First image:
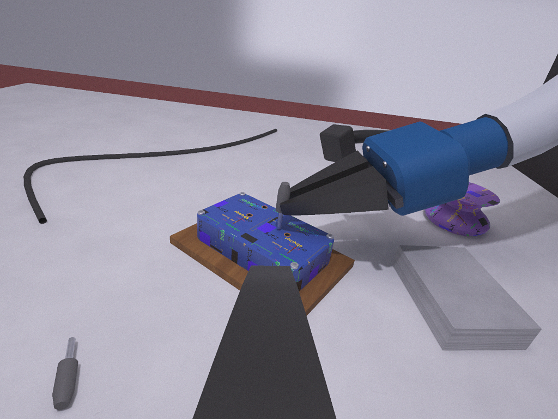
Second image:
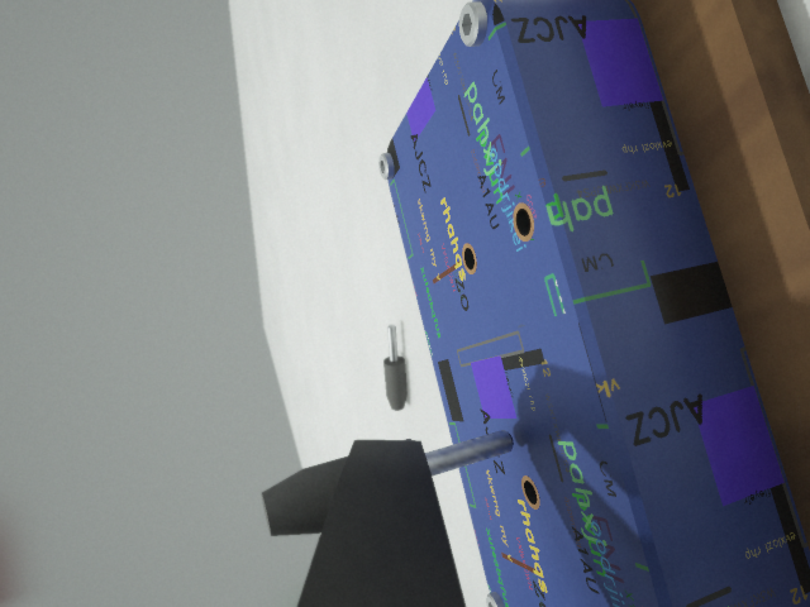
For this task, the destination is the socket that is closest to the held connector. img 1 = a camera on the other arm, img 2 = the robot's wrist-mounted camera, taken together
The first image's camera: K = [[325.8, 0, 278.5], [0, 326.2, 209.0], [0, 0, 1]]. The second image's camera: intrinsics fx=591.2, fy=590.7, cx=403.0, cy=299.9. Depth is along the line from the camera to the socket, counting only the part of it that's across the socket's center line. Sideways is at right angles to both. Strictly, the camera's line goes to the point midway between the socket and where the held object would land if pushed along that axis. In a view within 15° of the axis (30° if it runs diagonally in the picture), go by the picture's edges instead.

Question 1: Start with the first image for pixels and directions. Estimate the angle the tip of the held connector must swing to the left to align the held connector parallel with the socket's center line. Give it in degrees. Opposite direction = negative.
-1
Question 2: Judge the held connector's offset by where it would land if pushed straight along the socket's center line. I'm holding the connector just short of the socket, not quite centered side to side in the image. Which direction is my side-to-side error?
Leftward.
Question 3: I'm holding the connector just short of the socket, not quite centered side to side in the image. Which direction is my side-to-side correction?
Rightward.
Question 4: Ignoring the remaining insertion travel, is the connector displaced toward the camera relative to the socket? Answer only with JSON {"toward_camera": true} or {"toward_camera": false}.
{"toward_camera": false}
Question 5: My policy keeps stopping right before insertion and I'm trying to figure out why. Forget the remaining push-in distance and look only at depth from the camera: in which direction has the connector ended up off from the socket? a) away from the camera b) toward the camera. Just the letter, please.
a
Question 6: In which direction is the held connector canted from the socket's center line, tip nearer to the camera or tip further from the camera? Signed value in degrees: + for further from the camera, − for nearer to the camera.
-1
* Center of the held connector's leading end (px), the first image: [278, 228]
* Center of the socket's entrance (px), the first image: [287, 234]
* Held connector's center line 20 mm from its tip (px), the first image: [281, 208]
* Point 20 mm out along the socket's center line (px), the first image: [290, 214]
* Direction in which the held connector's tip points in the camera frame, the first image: [-0.13, 0.87, 0.48]
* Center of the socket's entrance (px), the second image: [530, 492]
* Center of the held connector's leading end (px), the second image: [509, 439]
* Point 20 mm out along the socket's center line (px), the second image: [426, 526]
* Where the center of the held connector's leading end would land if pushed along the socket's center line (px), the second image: [517, 437]
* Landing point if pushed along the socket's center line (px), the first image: [278, 229]
